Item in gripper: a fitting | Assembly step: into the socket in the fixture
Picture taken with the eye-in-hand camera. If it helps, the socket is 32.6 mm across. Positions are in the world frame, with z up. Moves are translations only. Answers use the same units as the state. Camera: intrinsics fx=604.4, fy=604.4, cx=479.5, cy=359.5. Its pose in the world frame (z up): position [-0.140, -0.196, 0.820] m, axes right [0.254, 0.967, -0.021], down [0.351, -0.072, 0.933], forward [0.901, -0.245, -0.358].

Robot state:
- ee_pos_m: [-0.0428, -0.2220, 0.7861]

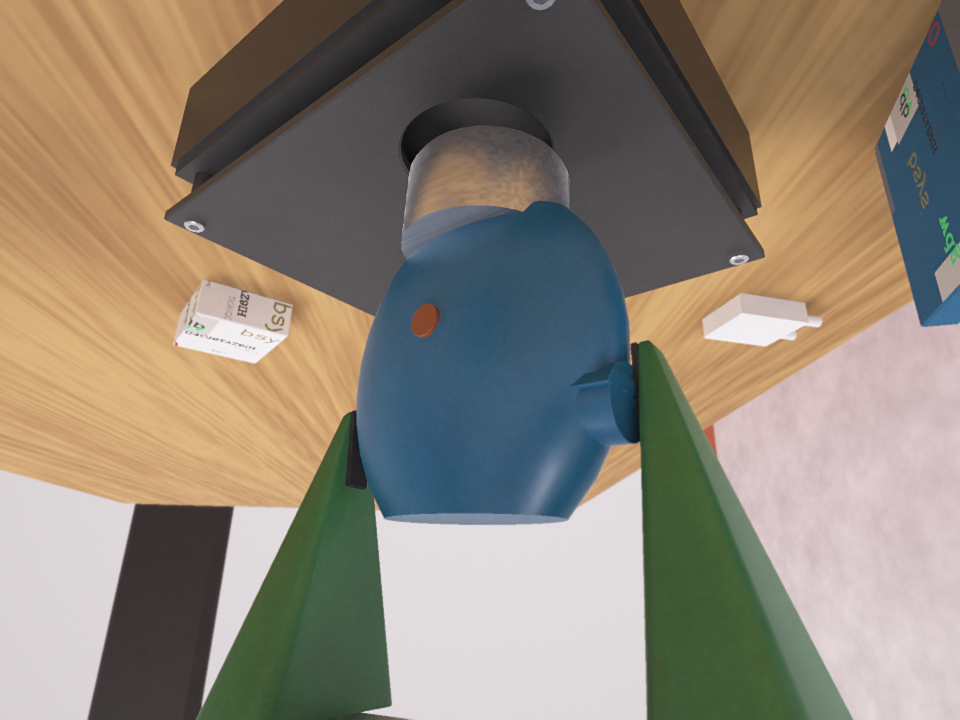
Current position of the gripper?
[-0.0428, -0.2220, 0.7861]

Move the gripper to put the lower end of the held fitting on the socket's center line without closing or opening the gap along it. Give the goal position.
[-0.0379, -0.2262, 0.7861]

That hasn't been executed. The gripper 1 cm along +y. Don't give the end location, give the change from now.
[0.0000, 0.0100, 0.0000]
